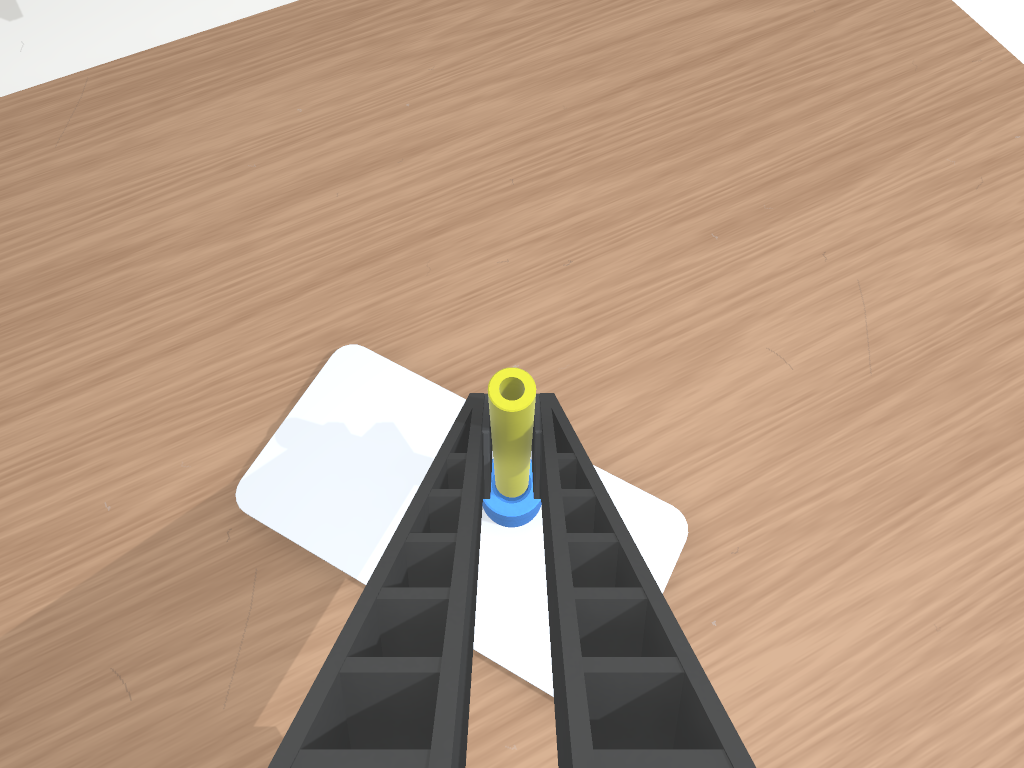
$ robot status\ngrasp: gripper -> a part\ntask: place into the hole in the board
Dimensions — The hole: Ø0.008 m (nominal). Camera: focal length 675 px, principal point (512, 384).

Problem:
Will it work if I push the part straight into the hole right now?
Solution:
Yes. It's lined up and straight, so guide it straight in.
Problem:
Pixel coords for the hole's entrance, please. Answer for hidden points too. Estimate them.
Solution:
(511, 483)
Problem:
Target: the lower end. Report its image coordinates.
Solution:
(511, 481)
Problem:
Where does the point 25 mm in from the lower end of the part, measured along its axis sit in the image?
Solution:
(511, 446)
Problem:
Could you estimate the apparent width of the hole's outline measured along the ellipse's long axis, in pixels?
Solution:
34
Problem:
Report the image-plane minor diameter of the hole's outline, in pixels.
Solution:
33
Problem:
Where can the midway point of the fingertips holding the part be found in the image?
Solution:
(511, 425)
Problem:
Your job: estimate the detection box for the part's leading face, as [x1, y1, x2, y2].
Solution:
[495, 465, 528, 497]
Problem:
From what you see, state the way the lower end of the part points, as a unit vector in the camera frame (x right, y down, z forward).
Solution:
[0.00, 0.40, 0.91]
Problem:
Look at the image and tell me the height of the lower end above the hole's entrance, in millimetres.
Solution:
2.1
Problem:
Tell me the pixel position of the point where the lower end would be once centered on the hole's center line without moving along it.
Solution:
(511, 481)
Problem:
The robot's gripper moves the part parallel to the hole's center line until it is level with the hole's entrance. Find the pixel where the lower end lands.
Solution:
(511, 483)
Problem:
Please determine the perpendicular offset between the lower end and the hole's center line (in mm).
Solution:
0.1
